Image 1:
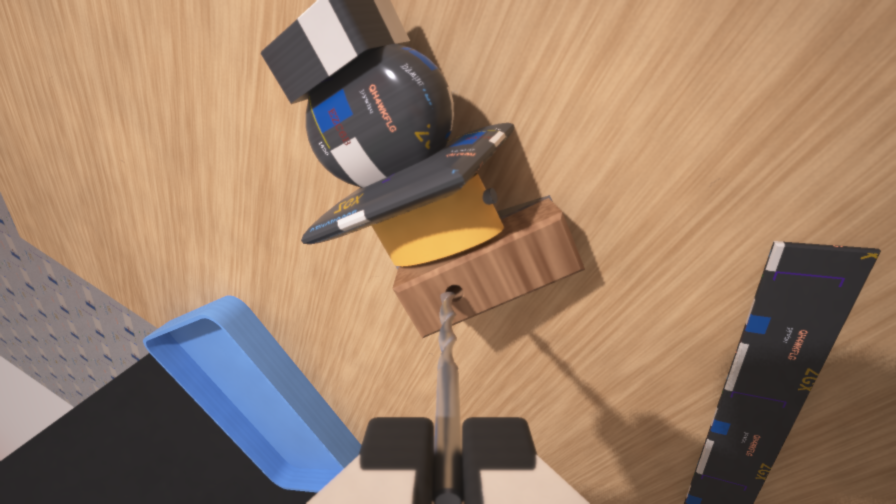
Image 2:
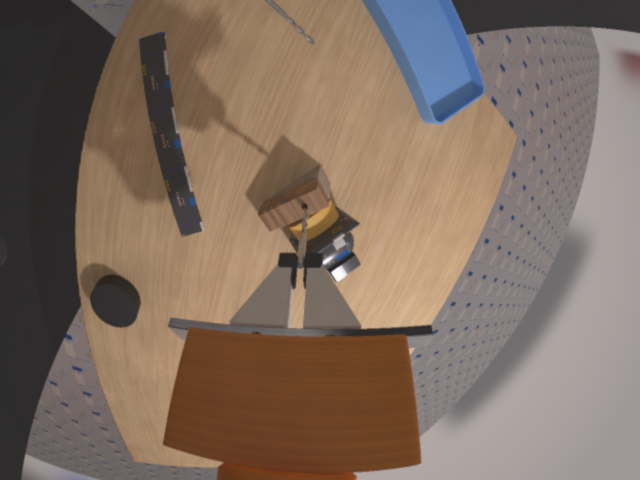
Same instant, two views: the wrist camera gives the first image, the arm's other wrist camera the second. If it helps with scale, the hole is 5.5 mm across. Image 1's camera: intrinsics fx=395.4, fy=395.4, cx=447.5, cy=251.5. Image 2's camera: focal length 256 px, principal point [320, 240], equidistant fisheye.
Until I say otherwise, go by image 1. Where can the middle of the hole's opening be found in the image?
[454, 293]
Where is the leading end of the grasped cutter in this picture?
[448, 295]
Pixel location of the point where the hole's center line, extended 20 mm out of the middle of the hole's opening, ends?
[456, 328]
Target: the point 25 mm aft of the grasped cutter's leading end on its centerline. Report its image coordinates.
[448, 342]
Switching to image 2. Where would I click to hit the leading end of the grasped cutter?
[306, 208]
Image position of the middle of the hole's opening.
[304, 206]
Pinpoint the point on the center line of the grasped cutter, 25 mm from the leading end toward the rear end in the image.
[304, 226]
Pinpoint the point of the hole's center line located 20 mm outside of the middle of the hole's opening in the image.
[302, 220]
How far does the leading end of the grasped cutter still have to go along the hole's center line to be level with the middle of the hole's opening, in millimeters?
2.3 mm
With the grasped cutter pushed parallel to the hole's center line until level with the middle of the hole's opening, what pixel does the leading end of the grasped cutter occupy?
[307, 207]
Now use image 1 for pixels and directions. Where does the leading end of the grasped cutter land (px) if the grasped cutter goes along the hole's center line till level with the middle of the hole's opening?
[448, 291]
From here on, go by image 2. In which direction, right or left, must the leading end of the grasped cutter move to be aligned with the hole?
left
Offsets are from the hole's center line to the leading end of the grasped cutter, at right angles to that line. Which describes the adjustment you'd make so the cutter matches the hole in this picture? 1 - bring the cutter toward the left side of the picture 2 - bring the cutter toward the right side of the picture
1
